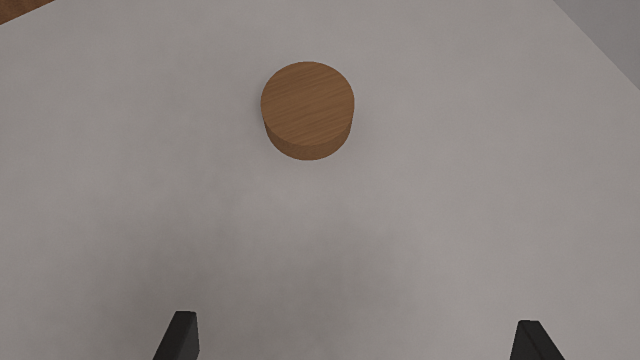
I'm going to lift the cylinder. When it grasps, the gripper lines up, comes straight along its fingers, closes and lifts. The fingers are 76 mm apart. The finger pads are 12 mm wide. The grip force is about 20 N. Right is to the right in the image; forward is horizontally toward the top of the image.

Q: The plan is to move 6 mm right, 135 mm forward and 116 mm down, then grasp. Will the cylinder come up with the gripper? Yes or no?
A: No

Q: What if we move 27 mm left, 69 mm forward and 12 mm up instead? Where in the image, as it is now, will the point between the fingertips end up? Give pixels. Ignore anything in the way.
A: (252, 60)

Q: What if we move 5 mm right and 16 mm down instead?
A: (367, 335)

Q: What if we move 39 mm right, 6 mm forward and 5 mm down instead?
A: (504, 312)

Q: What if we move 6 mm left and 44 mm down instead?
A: (325, 335)

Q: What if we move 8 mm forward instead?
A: (355, 303)

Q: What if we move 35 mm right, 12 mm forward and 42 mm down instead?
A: (446, 297)

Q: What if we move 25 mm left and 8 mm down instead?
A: (257, 335)
